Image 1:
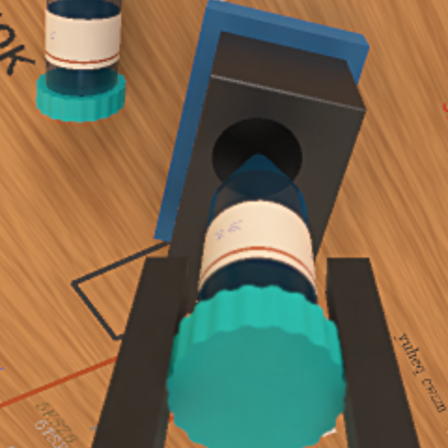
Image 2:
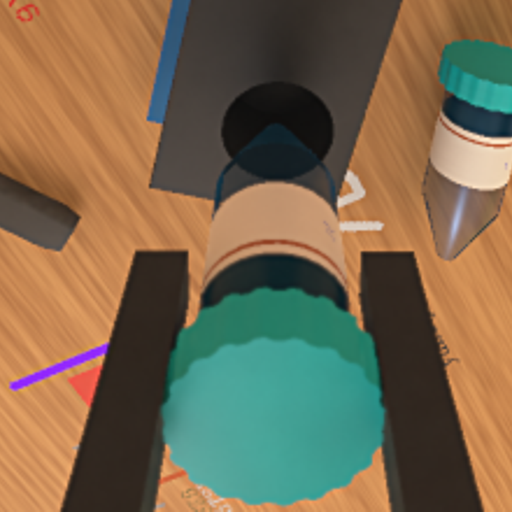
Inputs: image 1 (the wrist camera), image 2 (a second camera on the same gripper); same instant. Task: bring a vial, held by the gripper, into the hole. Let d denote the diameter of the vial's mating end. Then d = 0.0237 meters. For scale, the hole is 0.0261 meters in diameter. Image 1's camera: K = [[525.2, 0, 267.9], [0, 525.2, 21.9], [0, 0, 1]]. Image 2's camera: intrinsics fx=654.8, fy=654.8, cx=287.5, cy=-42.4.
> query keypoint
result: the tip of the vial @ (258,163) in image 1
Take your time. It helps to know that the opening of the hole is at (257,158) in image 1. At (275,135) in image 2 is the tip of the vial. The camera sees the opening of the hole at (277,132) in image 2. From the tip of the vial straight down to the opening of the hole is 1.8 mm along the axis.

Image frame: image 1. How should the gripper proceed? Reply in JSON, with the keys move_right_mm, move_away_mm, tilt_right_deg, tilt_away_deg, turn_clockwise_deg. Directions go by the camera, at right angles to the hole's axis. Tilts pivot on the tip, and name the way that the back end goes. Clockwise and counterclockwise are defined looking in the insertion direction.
{"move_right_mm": -0.4, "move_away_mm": -0.4, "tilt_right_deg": 0, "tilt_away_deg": 0, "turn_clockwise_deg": 0}

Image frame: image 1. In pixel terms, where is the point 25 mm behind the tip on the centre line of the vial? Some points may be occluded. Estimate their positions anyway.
(258,221)

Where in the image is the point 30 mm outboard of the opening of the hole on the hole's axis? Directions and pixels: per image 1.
(256,229)

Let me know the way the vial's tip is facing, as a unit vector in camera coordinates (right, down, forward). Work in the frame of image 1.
[-0.01, -0.30, 0.95]

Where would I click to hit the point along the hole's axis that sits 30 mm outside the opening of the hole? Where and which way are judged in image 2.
(277,220)

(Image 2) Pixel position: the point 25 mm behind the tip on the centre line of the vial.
(275,207)

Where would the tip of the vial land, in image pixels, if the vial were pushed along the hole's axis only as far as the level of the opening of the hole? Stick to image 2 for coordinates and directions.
(276,130)

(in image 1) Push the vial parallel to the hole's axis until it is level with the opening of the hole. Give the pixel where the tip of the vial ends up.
(258,159)

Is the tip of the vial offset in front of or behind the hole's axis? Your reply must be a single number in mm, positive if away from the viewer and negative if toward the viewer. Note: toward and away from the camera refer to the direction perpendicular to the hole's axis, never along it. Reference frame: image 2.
-0.4
